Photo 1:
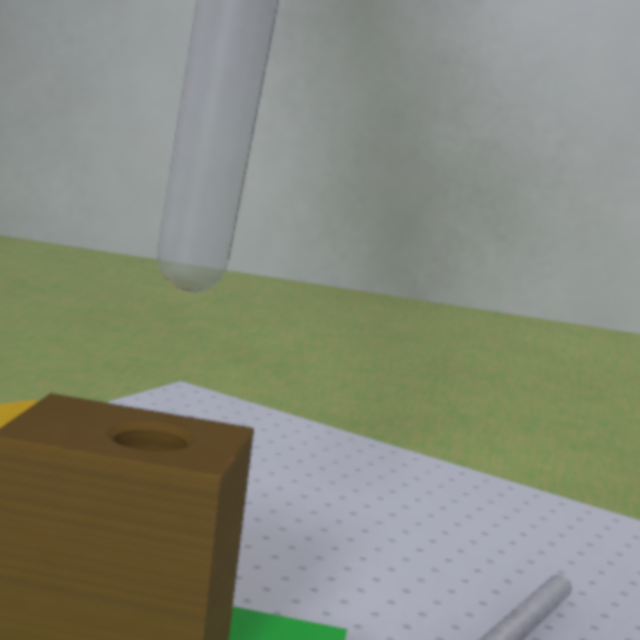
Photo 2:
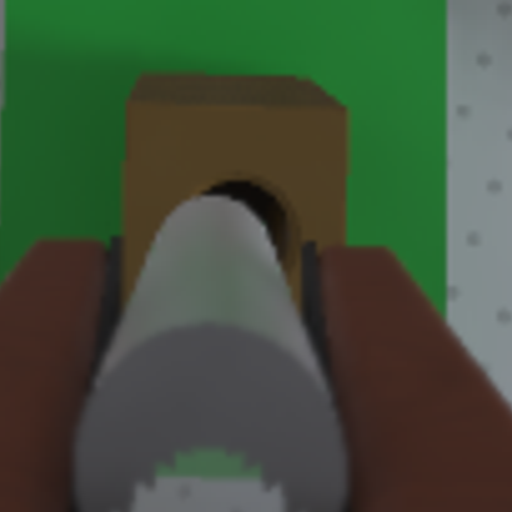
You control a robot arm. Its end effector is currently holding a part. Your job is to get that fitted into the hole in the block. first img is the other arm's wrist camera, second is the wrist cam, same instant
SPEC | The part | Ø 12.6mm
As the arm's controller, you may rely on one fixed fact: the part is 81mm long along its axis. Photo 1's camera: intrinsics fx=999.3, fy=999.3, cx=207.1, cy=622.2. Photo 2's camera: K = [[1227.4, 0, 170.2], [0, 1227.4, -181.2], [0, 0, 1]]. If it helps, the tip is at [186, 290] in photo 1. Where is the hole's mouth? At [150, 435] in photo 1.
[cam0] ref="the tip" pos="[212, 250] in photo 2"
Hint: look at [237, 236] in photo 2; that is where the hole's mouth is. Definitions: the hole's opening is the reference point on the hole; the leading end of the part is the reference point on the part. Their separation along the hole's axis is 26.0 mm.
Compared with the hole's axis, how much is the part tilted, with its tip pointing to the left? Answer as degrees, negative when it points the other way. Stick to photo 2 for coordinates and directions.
-1

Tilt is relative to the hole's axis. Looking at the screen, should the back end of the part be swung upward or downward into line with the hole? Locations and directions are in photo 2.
downward

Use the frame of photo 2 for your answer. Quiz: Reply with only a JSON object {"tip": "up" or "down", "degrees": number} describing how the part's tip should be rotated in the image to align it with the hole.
{"tip": "up", "degrees": 5}

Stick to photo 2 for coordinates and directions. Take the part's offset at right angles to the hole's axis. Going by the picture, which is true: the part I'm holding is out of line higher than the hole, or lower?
higher
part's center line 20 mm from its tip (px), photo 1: [208, 167]
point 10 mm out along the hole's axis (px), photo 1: [154, 382]
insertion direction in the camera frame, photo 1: [-0.09, 0.87, 0.49]
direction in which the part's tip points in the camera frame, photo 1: [-0.19, 0.86, 0.48]
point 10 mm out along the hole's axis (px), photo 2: [240, 253]
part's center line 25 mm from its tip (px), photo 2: [212, 285]
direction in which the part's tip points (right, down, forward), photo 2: [0.03, 0.22, 0.98]
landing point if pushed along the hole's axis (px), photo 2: [208, 207]
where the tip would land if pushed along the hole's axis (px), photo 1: [175, 432]

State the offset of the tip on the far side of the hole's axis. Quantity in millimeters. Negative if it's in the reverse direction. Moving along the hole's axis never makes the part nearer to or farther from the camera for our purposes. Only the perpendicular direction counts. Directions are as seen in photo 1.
2.9
